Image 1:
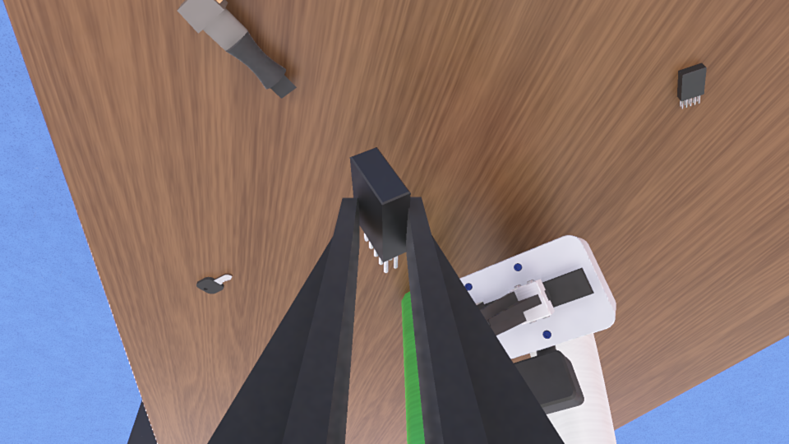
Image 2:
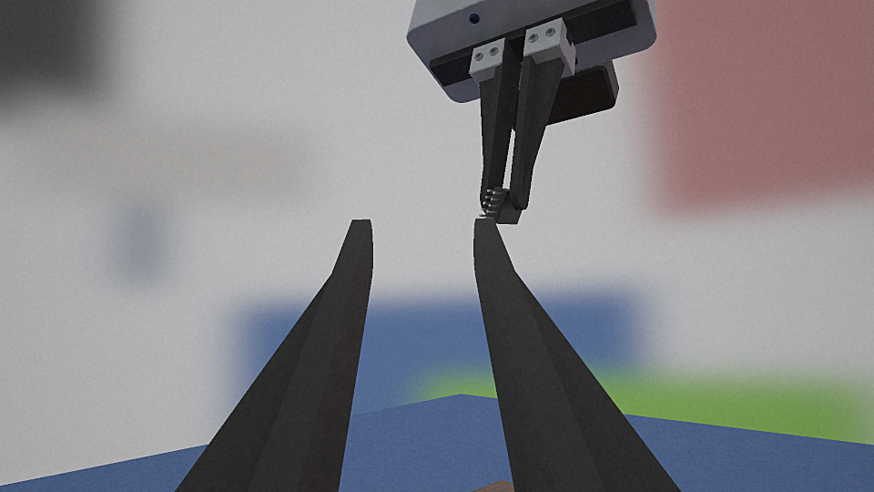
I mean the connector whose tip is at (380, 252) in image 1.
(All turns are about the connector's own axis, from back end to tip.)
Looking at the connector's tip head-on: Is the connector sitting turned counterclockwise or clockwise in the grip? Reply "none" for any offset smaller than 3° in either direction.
clockwise

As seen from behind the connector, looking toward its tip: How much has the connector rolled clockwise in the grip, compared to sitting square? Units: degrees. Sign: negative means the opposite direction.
-27
